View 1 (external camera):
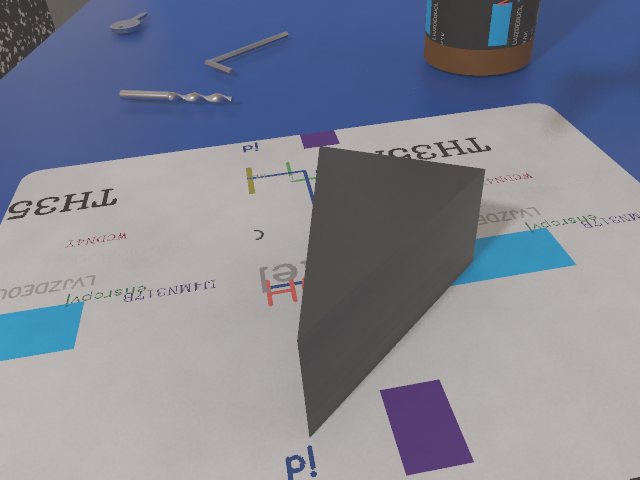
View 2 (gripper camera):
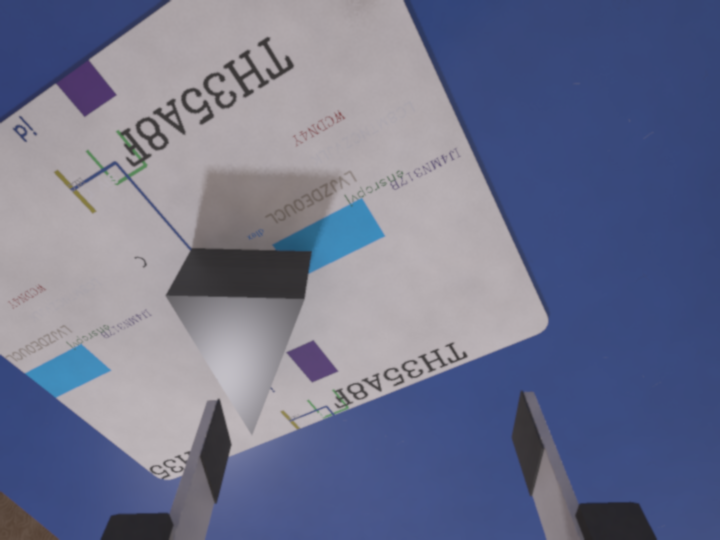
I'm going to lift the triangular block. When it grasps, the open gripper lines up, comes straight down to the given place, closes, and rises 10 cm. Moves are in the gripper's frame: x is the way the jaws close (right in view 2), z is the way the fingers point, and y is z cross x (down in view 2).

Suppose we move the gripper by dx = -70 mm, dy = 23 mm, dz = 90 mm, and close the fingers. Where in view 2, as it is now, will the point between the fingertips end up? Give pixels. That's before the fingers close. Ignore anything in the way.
(219, 305)

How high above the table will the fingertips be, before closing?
14 mm

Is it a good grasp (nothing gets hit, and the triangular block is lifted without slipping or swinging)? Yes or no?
Yes

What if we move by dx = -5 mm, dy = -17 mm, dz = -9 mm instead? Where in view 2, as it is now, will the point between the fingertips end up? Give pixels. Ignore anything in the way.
(350, 401)

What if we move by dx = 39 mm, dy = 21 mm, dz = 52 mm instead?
(463, 350)

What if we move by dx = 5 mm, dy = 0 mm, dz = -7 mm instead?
(387, 437)

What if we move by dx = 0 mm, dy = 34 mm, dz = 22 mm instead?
(370, 434)

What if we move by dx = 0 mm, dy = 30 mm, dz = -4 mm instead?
(372, 490)

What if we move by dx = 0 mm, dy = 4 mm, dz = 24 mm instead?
(369, 369)

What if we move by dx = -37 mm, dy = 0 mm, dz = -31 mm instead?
(223, 519)

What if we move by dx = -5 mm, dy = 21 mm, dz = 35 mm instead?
(355, 384)
